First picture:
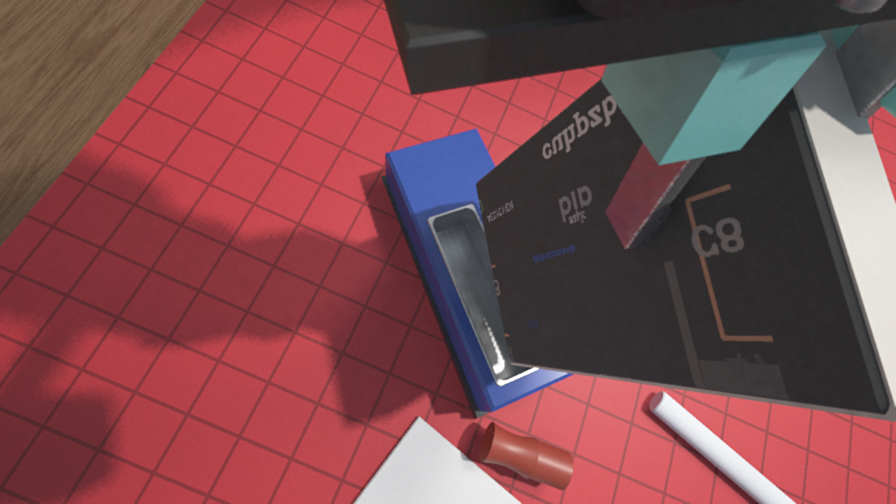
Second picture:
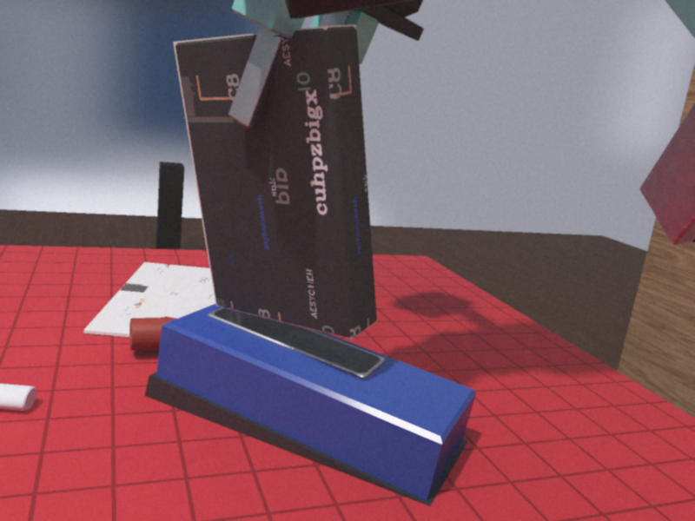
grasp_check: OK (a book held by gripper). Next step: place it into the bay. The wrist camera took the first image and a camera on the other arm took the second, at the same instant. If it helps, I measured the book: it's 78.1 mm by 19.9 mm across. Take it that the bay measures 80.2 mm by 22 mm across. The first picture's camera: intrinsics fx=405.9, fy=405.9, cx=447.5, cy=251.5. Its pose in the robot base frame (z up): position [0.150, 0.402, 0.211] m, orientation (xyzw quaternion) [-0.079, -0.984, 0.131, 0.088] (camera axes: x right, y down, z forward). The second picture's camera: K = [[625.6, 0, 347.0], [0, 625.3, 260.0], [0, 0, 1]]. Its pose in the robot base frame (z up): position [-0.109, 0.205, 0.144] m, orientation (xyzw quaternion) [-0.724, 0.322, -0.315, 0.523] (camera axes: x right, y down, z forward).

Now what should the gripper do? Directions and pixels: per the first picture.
Tilt the book's back end 13 deg left and 9 deg up in the image, pivoting on its leading end. Roll it 9 deg counterclockwise, as seen from its back end. Shift the book 8.6 mm left and 5.4 mm down in the image. Then slide it straight in.
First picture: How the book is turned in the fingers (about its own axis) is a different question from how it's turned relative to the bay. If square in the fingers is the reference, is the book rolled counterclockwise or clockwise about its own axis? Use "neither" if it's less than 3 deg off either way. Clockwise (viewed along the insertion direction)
neither
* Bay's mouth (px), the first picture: (484, 288)
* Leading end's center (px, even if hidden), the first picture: (511, 267)
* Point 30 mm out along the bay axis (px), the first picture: (500, 267)
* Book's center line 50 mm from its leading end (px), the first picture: (588, 244)
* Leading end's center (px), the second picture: (292, 313)
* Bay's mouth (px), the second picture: (295, 335)
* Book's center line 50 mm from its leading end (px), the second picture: (279, 202)
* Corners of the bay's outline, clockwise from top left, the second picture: (210, 313), (237, 302), (383, 358), (363, 375)
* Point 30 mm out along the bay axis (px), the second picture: (306, 274)
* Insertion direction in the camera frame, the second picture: [-0.19, 0.94, 0.29]
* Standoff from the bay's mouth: 14.5 mm
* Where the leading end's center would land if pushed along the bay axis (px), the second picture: (287, 343)
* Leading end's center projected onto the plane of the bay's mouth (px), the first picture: (502, 277)
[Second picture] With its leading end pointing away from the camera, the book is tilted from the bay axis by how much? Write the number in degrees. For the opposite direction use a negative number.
2
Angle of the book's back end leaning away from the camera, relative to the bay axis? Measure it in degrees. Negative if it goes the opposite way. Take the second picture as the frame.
-2
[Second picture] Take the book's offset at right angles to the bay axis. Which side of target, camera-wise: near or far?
Near.
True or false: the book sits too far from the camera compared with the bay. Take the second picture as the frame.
False
